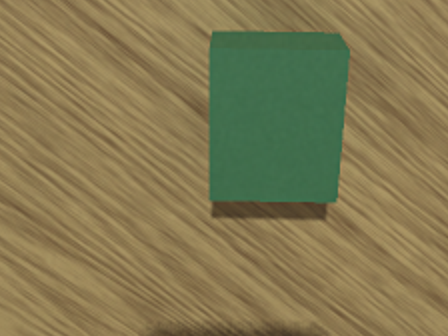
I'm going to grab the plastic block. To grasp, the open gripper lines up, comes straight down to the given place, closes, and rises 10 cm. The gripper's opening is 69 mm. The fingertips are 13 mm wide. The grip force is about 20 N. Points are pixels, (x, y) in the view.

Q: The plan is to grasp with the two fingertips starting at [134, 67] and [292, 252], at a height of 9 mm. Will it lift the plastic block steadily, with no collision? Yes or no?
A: No
